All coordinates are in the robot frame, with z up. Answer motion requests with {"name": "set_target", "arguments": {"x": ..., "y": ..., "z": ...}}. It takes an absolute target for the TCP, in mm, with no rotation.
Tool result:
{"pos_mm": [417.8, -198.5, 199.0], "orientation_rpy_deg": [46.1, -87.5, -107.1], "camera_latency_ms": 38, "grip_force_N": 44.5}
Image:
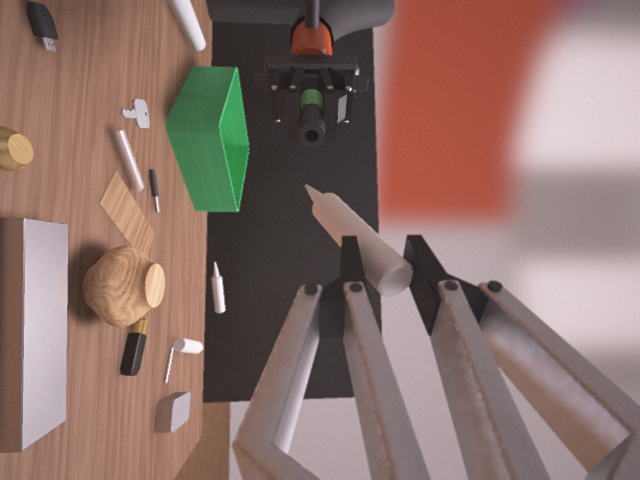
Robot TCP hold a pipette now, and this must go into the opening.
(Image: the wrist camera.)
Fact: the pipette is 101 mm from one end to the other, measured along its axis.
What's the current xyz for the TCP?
[417.8, -198.5, 199.0]
